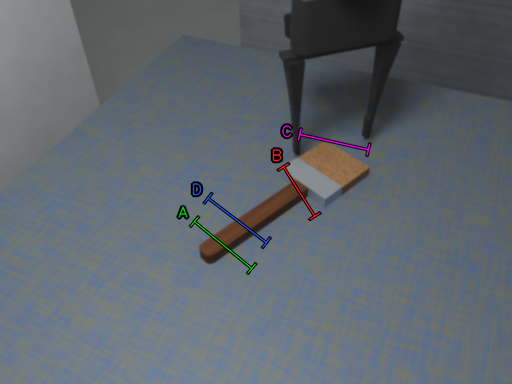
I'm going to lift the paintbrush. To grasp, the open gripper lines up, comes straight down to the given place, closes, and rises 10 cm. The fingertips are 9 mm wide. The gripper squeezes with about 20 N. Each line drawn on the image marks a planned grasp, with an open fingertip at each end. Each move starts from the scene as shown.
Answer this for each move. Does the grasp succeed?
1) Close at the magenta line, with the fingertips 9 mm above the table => No
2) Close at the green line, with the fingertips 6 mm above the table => Yes
